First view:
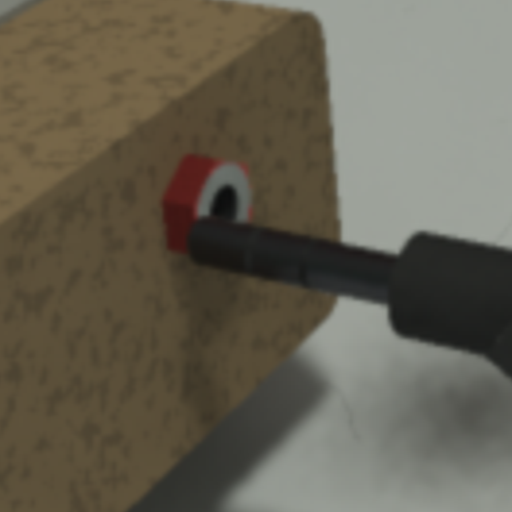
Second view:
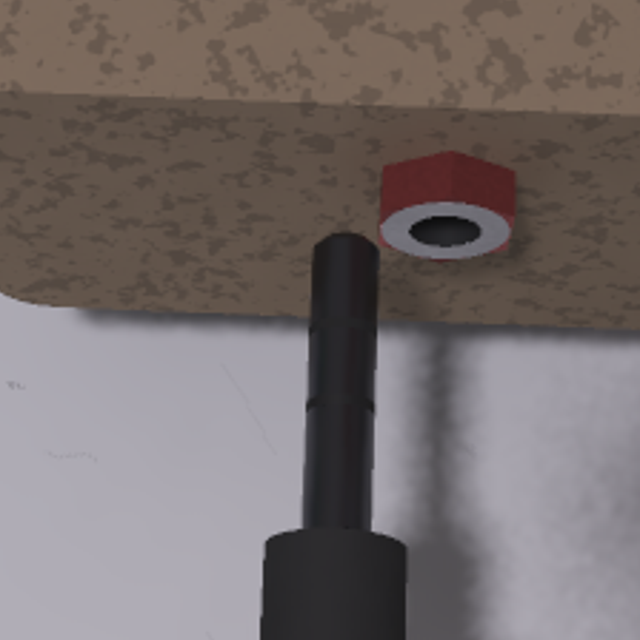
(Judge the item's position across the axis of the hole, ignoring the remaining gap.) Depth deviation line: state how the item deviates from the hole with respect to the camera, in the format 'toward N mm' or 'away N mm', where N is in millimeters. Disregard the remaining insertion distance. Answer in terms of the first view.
toward 8.5 mm

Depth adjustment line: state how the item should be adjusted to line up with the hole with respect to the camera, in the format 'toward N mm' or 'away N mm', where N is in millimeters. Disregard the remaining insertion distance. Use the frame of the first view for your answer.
away 8.5 mm

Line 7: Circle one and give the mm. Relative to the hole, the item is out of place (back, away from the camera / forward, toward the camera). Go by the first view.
Forward, toward the camera, 8.5 mm

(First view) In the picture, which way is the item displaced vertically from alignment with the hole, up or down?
Down

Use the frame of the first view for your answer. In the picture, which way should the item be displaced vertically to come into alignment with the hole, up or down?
Up

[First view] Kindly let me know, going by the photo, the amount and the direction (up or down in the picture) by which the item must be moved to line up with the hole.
Up, 4.2 mm
